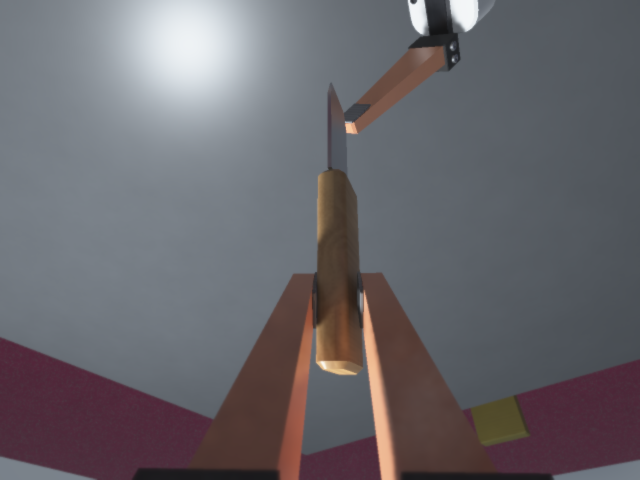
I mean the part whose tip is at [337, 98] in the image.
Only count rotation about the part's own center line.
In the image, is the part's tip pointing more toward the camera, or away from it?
away
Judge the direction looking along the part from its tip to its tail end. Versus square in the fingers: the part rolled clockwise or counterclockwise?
clockwise
